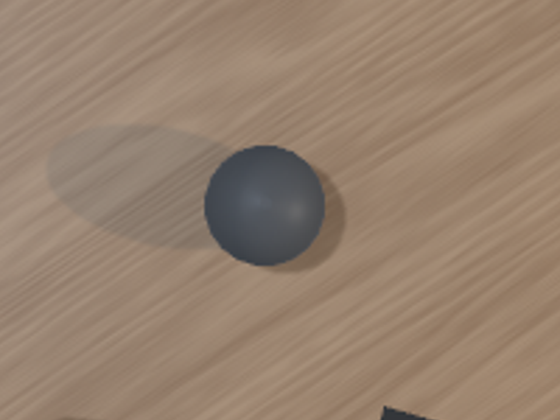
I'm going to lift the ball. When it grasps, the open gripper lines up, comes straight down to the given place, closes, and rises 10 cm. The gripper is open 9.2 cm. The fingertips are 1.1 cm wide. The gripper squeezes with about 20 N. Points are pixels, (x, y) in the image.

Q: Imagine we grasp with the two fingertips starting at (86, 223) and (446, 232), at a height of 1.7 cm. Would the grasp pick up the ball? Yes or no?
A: Yes
